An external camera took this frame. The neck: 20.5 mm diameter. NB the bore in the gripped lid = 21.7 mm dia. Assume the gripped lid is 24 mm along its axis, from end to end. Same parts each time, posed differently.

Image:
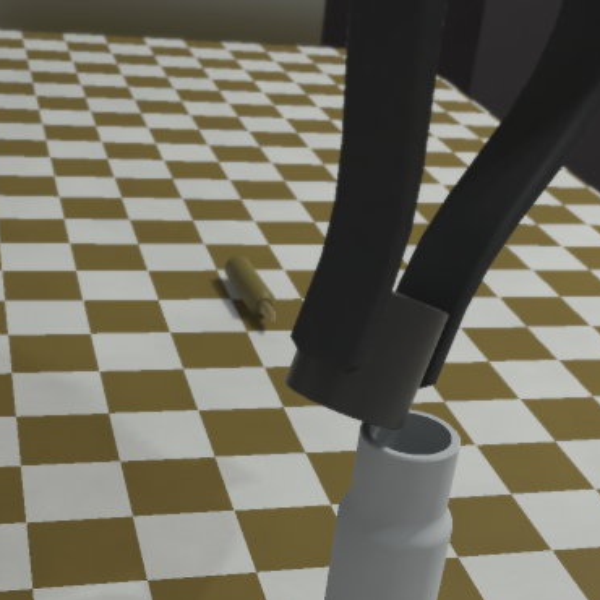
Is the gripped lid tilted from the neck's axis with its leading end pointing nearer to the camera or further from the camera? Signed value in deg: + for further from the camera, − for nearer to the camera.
-21

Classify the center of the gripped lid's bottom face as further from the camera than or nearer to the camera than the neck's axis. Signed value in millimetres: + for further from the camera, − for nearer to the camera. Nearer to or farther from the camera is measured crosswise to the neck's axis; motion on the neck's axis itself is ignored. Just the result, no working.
-2.5

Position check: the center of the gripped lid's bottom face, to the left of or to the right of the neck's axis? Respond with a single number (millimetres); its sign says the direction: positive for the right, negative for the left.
-14.2

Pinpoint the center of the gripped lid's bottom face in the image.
(343, 405)

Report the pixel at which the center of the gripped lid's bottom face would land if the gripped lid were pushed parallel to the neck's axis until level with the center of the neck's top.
(339, 427)

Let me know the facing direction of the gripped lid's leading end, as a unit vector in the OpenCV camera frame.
[-0.36, 0.91, 0.22]

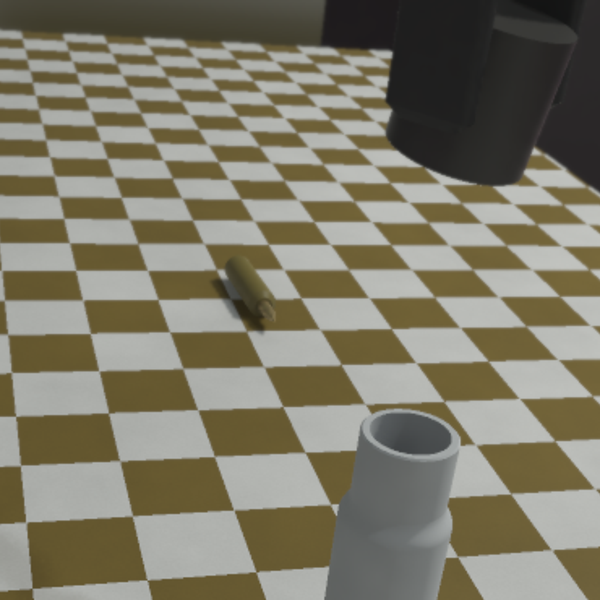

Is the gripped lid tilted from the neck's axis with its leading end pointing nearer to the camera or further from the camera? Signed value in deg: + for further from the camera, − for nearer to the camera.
3

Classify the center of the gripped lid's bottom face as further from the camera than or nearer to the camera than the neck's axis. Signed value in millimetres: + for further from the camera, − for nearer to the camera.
-0.9

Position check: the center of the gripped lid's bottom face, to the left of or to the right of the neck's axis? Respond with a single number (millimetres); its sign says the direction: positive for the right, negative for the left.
-1.5

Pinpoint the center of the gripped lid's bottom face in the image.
(453, 153)

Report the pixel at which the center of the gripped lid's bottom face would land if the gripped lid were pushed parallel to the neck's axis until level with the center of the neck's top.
(402, 433)

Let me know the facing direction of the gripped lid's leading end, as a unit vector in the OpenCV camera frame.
[-0.26, 0.77, 0.59]

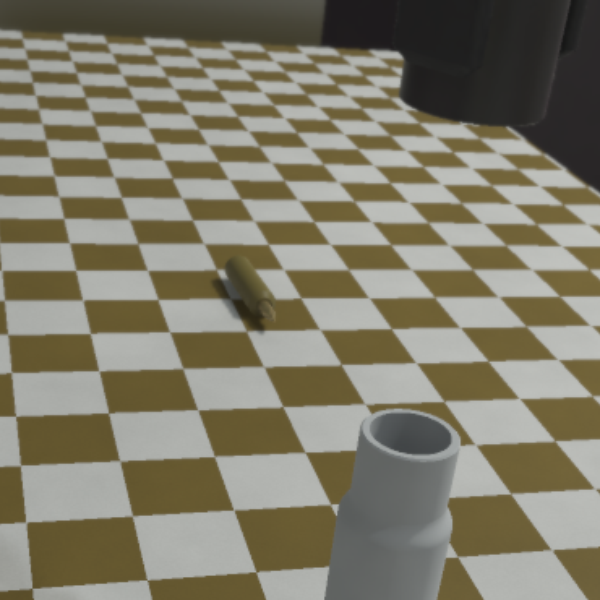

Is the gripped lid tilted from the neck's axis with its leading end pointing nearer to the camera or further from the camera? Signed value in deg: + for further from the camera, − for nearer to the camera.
0

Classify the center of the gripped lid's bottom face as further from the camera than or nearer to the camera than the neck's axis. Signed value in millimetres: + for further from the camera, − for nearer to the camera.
0.0

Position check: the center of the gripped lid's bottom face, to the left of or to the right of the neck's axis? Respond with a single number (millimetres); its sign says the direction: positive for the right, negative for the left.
0.0

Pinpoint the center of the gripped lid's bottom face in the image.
(471, 105)

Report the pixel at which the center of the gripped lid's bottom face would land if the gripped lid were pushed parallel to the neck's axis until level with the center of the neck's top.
(410, 433)

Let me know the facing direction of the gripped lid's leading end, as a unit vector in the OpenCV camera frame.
[-0.10, 0.83, 0.54]

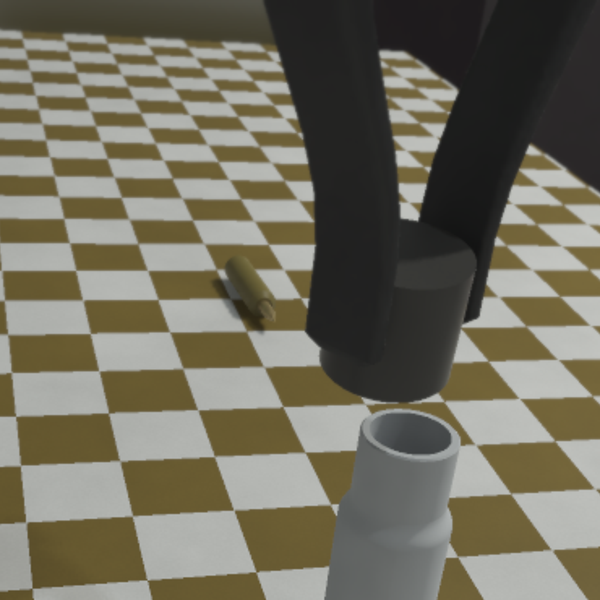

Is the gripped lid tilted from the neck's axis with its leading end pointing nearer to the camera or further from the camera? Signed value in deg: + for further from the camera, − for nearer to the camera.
8

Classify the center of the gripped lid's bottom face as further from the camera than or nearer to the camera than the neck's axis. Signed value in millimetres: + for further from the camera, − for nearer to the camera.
-5.6

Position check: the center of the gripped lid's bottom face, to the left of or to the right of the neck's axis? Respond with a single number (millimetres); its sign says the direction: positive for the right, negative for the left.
-7.4

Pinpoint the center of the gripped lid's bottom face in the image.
(384, 364)

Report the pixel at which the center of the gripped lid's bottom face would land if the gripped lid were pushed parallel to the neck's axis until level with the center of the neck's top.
(371, 440)

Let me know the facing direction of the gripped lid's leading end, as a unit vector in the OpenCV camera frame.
[-0.11, 0.75, 0.65]

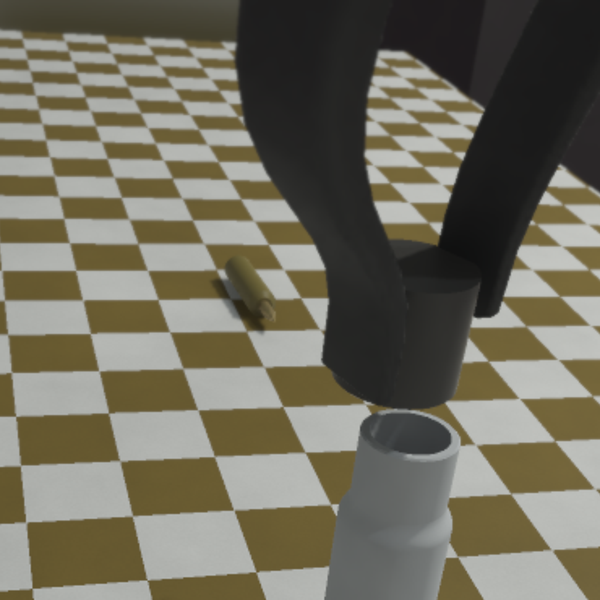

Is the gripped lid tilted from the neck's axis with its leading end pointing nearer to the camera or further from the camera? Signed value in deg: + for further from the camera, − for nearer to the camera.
1

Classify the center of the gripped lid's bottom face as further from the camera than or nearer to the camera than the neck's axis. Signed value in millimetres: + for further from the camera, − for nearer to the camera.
1.5

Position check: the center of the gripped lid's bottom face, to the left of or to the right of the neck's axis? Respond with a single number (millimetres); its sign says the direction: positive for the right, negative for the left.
-5.2

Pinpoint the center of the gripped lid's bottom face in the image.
(393, 378)

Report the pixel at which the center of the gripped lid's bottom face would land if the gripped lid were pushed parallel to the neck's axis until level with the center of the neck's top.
(385, 425)

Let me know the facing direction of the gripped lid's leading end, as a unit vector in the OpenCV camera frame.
[-0.12, 0.83, 0.55]

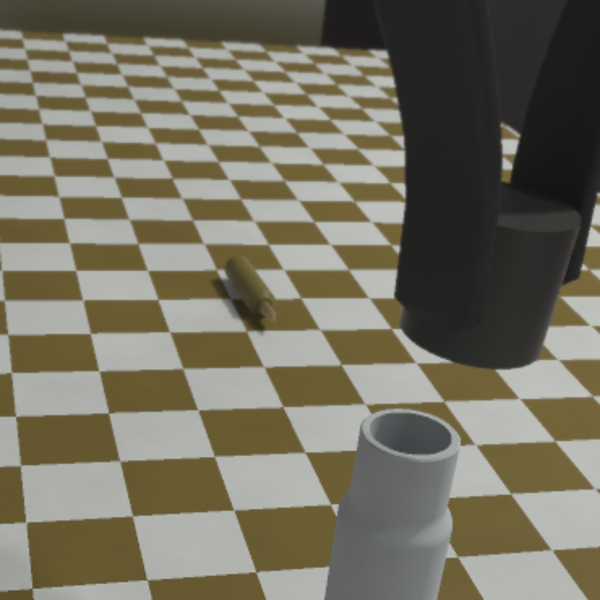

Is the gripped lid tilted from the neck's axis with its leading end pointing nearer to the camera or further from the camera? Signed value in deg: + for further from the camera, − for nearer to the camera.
-1

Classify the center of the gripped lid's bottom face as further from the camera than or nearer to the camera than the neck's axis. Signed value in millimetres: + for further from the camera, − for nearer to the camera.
-16.7

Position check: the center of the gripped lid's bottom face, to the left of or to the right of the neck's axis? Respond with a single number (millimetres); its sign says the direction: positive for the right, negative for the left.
7.3

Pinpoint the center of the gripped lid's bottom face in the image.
(469, 336)

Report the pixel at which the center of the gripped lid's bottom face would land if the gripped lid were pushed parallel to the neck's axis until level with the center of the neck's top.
(439, 482)

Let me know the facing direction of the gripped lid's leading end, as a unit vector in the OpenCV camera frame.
[-0.16, 0.83, 0.53]
